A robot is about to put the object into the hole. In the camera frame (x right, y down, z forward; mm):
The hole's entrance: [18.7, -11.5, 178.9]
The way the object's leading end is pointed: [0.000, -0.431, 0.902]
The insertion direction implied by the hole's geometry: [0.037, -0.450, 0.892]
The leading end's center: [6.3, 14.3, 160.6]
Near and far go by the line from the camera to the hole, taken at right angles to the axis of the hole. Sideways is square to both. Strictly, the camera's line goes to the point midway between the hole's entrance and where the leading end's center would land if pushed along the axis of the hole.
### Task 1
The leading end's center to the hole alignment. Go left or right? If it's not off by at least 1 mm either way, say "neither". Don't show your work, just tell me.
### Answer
Right

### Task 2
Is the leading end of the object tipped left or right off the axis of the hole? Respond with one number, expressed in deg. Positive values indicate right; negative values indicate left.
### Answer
-2

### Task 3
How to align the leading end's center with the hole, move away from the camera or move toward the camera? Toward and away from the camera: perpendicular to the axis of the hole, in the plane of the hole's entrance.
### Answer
Toward

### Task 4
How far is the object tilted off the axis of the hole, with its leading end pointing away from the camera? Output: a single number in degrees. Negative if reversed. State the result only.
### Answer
1
